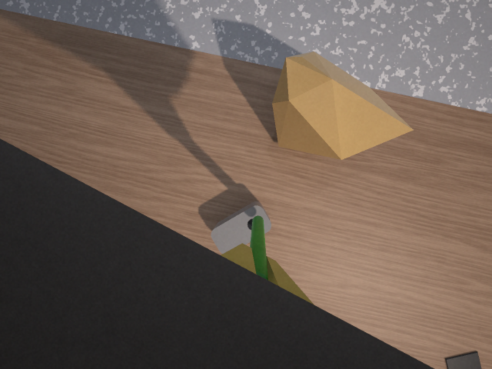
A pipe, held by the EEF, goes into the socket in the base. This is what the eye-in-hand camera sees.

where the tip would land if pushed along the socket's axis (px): (257,218)
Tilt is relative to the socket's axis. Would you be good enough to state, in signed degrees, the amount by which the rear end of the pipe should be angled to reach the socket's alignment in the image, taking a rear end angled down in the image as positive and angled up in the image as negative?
-2.7°
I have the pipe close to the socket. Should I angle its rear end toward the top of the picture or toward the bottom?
Top
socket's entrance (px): (253,224)
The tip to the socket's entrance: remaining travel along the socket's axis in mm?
Hard to tell when looking along the axis: about 0 to 11 mm. A side view would help.
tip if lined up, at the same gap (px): (253,227)
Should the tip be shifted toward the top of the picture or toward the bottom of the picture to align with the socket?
down
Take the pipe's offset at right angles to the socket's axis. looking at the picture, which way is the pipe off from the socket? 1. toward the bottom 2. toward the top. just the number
2
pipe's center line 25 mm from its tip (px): (257,231)
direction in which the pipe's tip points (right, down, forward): [0.06, -0.11, 0.99]
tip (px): (258,221)
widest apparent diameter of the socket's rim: 12 px
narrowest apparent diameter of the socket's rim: 12 px
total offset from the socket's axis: 6 mm
